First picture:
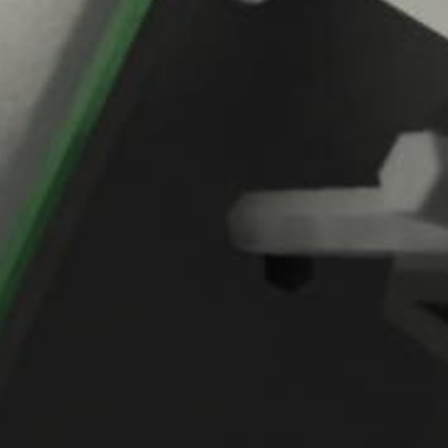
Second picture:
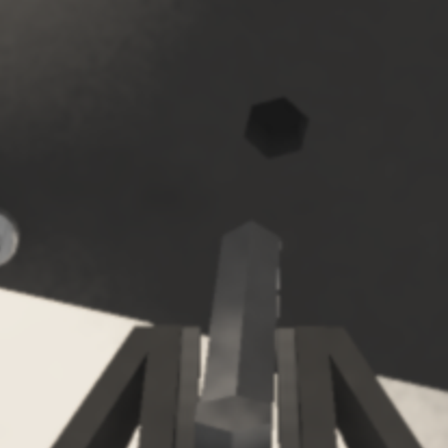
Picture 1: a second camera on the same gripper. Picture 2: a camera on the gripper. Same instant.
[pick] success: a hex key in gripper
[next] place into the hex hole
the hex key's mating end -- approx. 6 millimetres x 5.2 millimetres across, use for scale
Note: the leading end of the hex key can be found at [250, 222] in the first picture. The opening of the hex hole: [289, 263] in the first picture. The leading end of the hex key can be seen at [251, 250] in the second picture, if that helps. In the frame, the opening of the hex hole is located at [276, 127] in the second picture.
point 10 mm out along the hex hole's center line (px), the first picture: [338, 265]
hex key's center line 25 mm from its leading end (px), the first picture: [417, 222]
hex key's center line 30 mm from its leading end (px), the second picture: [239, 381]
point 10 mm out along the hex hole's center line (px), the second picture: [276, 166]
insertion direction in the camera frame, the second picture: [0.02, -0.27, 0.96]
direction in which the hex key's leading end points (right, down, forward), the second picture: [0.04, -0.19, 0.98]
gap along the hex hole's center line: 7.9 mm
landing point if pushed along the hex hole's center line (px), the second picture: [251, 216]
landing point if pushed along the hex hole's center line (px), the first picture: [214, 222]

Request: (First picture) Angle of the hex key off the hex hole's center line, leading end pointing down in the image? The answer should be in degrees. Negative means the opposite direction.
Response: 0

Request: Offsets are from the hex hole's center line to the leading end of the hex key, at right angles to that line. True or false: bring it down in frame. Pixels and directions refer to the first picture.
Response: True

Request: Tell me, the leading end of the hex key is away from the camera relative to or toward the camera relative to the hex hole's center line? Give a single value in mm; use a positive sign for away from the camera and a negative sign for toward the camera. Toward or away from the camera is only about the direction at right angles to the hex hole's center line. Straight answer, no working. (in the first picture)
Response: -8.5

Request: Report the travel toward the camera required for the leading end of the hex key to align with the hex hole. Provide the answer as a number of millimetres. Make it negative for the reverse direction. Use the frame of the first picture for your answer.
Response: -8.5

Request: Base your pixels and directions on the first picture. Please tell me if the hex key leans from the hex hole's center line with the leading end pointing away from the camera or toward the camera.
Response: toward

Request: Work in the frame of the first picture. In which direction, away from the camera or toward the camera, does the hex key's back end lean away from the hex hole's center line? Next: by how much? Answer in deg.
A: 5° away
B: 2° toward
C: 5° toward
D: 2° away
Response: A

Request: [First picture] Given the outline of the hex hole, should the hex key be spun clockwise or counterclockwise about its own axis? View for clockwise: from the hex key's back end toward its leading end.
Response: clockwise

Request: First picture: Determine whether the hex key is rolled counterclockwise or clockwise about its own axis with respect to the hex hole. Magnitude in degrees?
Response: counterclockwise, 13°
